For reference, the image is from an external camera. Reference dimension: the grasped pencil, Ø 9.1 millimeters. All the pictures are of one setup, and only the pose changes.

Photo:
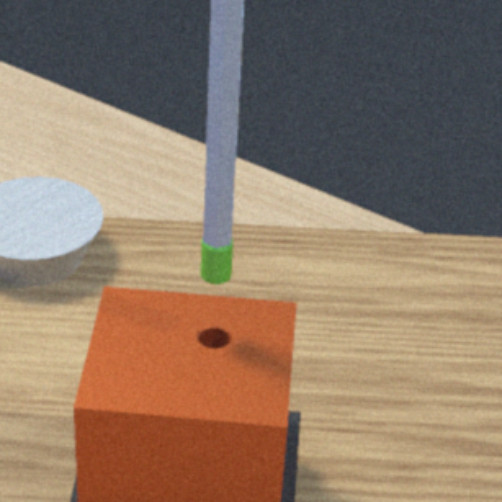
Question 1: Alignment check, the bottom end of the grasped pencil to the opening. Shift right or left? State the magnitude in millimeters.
right, 0.2 mm

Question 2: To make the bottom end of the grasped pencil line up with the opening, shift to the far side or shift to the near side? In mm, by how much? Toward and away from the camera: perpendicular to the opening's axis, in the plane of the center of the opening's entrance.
0.0 mm

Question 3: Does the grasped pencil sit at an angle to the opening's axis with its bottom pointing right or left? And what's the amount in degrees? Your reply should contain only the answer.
0°

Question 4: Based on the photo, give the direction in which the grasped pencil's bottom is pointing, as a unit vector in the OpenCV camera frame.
[-0.02, 0.78, 0.63]

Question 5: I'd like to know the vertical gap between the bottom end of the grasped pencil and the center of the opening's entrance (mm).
22.9 mm

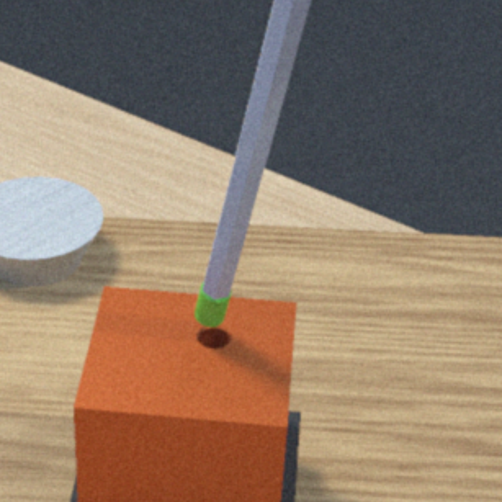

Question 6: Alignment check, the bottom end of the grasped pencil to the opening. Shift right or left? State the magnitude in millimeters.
right, 1.8 mm

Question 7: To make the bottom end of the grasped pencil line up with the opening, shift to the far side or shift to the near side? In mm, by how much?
near side, 0.1 mm

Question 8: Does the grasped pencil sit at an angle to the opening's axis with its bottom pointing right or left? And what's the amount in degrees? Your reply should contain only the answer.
left, 8°

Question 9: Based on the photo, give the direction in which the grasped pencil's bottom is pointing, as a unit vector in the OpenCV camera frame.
[-0.15, 0.63, 0.77]

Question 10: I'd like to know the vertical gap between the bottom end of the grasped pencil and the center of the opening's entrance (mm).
7.5 mm

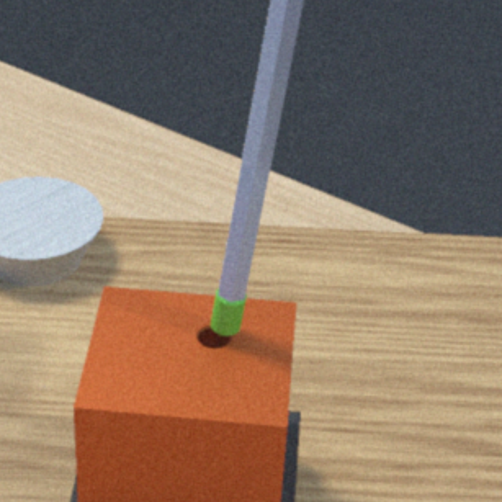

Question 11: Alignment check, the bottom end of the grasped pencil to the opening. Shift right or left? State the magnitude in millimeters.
left, 3.2 mm

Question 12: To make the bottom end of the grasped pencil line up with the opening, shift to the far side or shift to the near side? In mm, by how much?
near side, 1.0 mm

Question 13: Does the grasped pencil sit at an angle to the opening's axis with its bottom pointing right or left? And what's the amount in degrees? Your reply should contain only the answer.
left, 6°

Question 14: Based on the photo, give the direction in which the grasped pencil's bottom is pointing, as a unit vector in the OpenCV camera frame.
[-0.12, 0.76, 0.63]

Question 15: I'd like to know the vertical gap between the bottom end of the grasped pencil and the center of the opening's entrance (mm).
2.9 mm

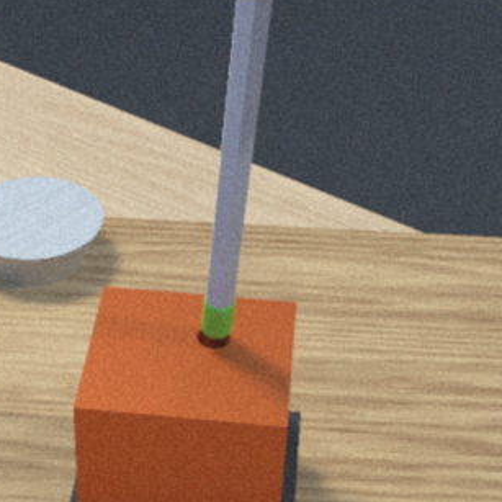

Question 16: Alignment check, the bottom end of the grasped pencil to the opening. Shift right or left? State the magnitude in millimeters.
left, 0.6 mm

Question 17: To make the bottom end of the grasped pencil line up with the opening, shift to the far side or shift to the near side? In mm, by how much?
far side, 2.5 mm

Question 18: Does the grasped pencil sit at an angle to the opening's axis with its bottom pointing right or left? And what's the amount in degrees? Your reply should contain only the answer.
left, 3°

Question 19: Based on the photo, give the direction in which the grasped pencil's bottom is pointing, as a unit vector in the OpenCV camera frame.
[-0.06, 0.66, 0.75]

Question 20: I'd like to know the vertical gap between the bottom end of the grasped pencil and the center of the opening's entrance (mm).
5.4 mm

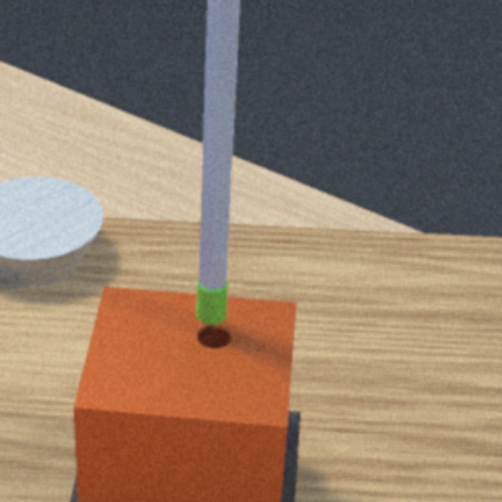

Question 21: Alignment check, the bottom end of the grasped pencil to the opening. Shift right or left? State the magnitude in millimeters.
right, 1.1 mm

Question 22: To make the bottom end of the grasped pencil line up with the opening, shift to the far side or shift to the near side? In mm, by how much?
near side, 3.7 mm

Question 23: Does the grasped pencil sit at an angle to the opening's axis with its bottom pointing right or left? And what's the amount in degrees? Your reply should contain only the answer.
0°

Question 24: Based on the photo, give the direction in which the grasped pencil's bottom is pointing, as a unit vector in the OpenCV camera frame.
[-0.02, 0.79, 0.61]

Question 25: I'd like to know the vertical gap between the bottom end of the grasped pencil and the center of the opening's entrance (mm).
4.3 mm

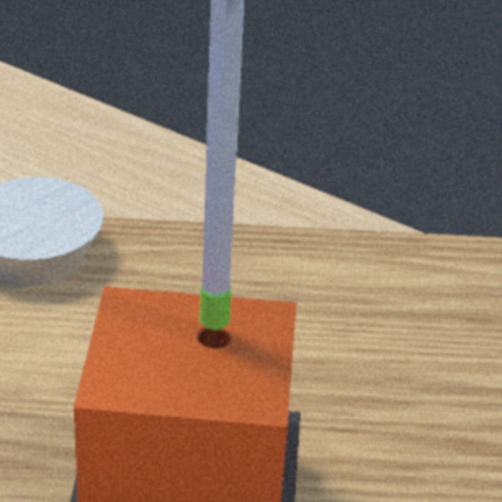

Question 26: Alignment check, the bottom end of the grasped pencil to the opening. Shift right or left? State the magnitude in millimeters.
0.0 mm

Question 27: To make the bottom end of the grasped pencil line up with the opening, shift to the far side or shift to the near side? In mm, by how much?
0.0 mm

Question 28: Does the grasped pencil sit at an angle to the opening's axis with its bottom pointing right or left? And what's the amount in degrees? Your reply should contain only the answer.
0°

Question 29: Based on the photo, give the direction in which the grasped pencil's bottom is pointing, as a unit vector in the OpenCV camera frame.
[-0.02, 0.78, 0.63]

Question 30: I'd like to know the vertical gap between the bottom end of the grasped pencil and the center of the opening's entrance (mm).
5.9 mm

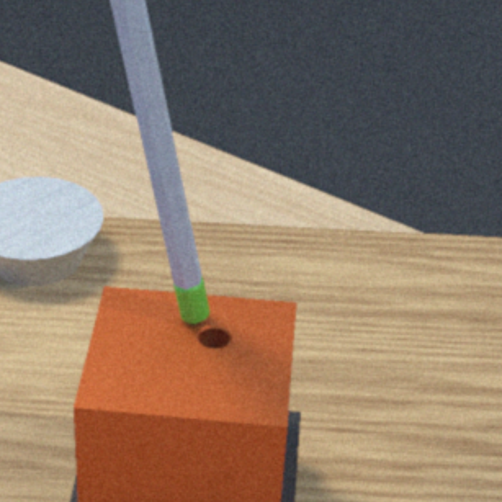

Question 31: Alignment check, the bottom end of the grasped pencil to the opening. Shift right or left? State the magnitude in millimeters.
right, 5.8 mm

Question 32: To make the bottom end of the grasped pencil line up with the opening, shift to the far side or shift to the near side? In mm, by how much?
near side, 7.6 mm

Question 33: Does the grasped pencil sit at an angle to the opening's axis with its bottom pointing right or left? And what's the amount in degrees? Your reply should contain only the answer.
right, 11°

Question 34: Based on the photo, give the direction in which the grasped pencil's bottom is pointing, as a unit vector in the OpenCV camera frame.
[0.17, 0.78, 0.61]

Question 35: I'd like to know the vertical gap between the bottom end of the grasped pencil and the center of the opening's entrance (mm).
1.5 mm

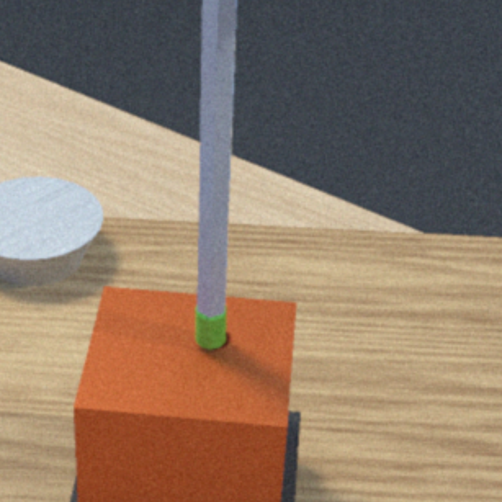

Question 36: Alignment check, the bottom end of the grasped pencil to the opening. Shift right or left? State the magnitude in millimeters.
right, 1.1 mm

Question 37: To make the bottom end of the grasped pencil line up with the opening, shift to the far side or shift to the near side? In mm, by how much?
far side, 3.5 mm

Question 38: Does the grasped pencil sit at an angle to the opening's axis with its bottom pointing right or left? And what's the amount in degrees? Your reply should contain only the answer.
0°

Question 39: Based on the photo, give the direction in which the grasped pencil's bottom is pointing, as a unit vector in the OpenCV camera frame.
[-0.01, 0.72, 0.69]

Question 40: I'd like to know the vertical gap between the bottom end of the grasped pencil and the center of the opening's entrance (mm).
1.7 mm
